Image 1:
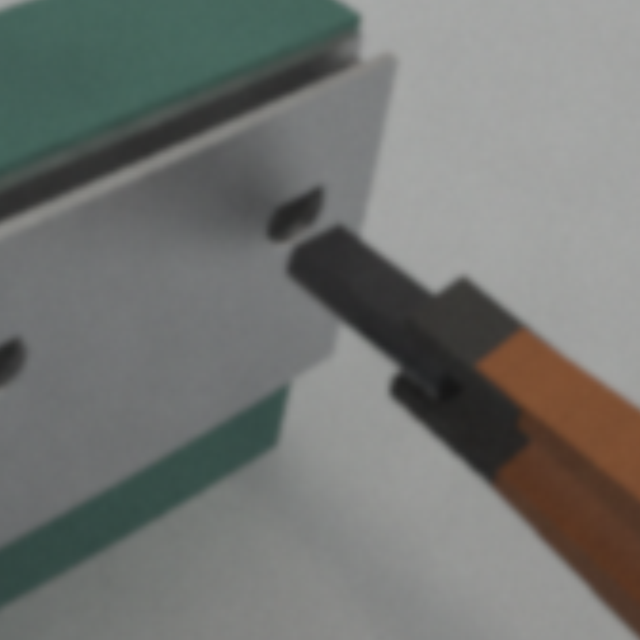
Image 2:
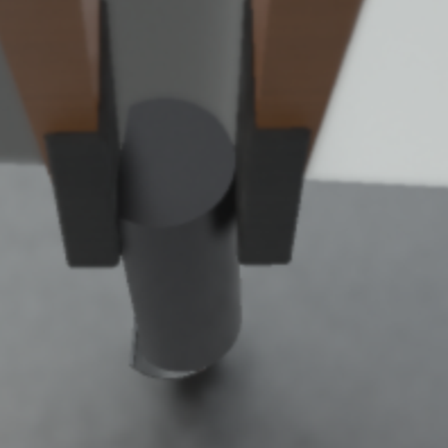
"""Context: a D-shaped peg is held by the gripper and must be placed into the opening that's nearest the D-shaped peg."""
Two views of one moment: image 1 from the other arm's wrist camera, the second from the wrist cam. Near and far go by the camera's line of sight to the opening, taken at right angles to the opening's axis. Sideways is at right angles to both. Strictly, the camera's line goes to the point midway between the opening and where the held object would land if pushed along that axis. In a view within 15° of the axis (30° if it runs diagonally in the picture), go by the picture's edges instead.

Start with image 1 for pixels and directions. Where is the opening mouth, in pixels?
(296, 213)

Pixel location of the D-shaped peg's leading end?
(314, 250)

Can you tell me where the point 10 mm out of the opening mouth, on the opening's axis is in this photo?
(335, 245)

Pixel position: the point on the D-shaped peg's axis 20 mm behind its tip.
(396, 314)

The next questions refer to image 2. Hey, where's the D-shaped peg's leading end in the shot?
(183, 317)

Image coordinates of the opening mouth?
(169, 323)

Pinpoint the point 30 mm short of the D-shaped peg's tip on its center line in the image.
(165, 191)

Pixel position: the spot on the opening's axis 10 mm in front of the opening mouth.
(166, 288)

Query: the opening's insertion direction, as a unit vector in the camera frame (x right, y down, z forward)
[0.06, 0.33, 0.94]

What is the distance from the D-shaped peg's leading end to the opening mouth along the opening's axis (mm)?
7.3 mm

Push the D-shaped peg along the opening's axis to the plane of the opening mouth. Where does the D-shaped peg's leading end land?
(184, 342)

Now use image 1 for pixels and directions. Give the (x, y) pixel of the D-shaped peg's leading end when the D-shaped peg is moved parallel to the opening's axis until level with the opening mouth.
(286, 227)

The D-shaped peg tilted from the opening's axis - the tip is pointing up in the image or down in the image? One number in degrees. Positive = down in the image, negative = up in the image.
1.2

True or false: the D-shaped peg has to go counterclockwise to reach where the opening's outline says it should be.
True.

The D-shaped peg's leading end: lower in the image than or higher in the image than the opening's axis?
lower

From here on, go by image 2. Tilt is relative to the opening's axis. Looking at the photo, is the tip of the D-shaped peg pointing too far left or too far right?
It's pointing too far right.
